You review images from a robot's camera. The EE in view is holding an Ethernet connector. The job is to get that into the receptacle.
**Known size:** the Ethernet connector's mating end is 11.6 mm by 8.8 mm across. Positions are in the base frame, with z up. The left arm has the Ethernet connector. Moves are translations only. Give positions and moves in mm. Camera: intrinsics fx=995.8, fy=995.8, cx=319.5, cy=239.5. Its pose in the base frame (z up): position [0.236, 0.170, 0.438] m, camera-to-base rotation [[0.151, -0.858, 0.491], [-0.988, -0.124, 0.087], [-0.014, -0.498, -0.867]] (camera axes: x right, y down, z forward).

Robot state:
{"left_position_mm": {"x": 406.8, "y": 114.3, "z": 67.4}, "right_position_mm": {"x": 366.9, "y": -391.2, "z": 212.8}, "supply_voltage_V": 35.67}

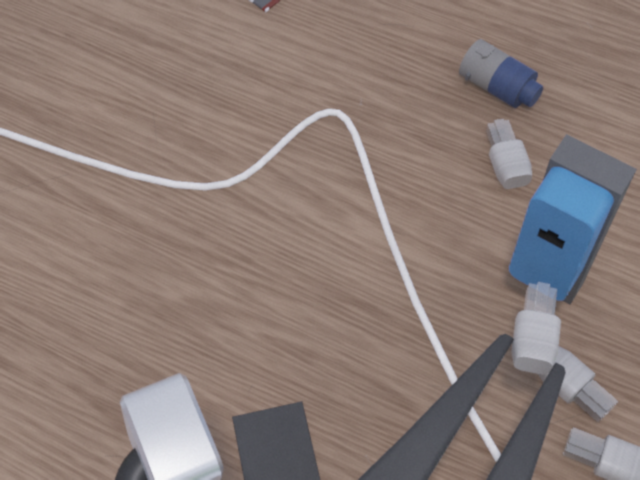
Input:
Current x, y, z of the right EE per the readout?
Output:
{"x": 366.9, "y": -391.2, "z": 212.8}
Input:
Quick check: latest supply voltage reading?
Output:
35.67 V
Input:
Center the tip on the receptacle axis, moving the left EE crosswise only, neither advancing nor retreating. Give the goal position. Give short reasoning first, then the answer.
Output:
Now at {"x": 406.8, "y": 114.3, "z": 67.4}
Move by {"x": 2.9, "y": 6.2, "z": 10.6}
x: 406.8 + 2.9 = 409.7
y: 114.3 + 6.2 = 120.5
z: 67.4 + 10.6 = 78.0
=> {"x": 409.7, "y": 120.5, "z": 78.0}
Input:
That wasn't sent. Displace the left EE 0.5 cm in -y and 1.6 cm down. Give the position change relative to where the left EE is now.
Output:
{"x": 0.0, "y": -5.0, "z": -16.0}
